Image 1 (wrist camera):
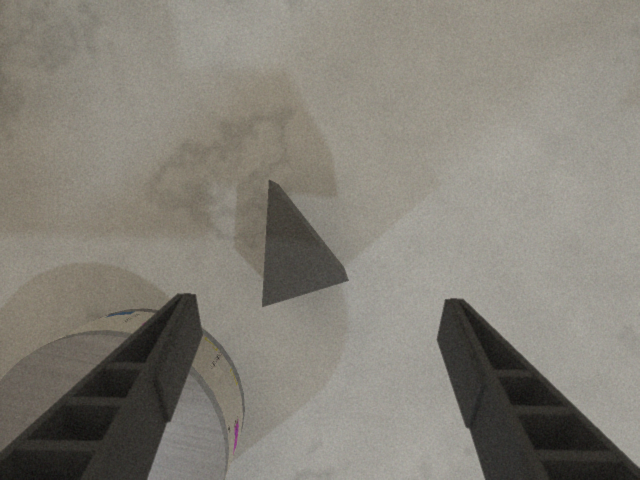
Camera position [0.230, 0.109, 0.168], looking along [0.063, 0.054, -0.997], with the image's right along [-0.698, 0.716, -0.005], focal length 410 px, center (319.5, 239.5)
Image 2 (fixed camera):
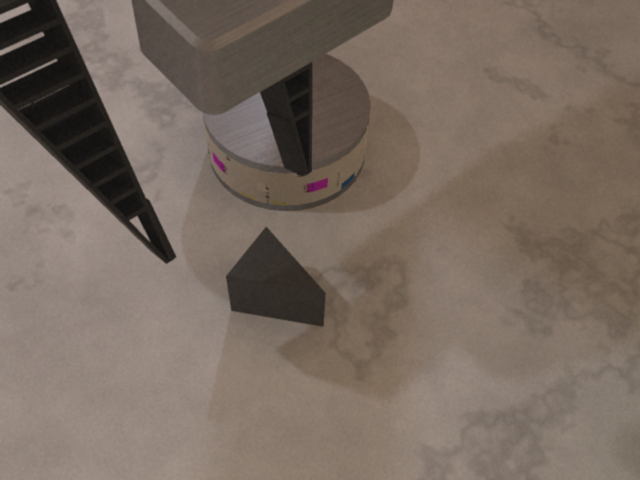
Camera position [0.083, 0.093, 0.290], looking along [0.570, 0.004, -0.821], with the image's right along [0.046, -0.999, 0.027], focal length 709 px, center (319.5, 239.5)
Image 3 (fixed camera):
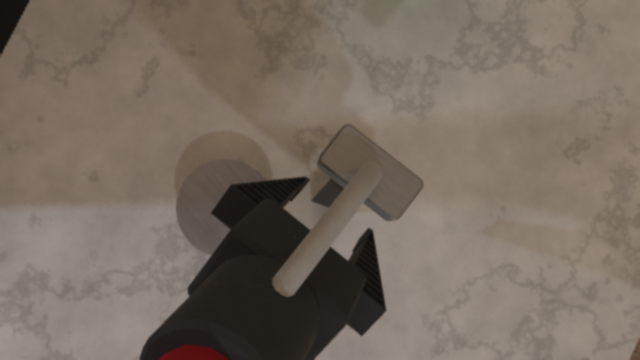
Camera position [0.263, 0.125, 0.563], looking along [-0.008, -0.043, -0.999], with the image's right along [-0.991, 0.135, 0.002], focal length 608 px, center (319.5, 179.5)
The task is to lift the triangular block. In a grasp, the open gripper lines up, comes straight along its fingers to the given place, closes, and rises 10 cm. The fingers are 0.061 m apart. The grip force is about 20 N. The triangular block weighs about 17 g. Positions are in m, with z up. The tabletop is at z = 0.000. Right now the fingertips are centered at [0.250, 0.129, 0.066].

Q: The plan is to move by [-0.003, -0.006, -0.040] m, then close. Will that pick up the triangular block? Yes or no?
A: Yes

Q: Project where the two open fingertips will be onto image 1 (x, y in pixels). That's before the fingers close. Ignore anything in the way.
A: [227, 266] and [401, 269]

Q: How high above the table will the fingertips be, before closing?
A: 0.026 m
